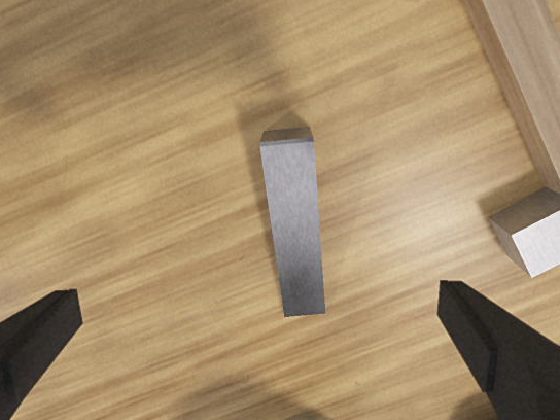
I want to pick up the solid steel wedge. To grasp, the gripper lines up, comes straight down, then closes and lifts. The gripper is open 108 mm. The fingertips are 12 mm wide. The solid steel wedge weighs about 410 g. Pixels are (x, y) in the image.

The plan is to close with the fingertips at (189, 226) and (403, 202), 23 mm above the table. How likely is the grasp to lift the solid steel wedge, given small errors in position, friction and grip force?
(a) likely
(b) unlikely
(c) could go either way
c
